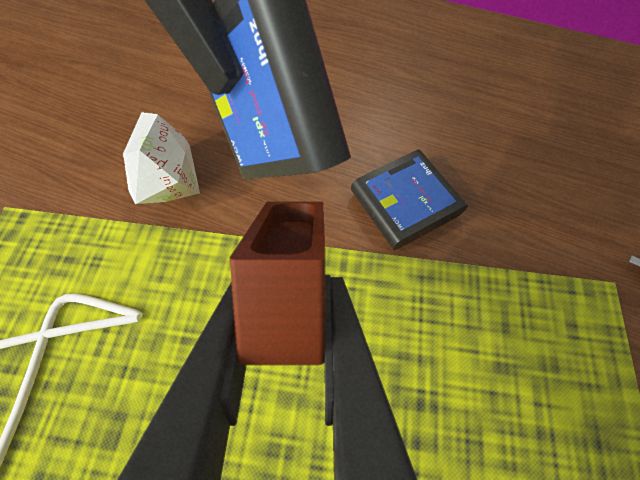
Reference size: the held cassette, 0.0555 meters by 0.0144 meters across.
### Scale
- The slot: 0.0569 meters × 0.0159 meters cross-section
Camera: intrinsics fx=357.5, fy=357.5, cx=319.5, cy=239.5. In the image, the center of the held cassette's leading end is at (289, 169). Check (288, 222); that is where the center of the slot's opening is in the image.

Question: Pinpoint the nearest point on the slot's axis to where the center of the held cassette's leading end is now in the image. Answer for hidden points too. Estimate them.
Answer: (286, 174)
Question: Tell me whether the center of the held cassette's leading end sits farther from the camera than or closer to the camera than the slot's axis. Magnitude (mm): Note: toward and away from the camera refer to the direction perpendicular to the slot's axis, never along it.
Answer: Farther, 13 mm
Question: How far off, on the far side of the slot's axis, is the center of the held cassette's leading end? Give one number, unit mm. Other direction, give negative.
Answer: +13
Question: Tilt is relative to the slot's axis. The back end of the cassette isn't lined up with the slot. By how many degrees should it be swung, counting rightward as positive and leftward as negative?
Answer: +18°
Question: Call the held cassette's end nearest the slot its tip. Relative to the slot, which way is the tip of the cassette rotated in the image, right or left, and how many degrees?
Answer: Right, 18 degrees
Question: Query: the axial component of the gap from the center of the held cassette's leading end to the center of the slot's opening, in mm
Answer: 15 mm
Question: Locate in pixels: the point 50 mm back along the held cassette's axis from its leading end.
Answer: (231, 4)
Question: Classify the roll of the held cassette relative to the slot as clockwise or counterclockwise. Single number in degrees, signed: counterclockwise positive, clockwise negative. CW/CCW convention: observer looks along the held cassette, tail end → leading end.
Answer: +37
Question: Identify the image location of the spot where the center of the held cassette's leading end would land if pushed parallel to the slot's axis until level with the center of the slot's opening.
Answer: (290, 212)
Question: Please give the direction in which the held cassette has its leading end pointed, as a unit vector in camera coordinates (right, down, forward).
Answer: [0.31, 0.89, 0.33]
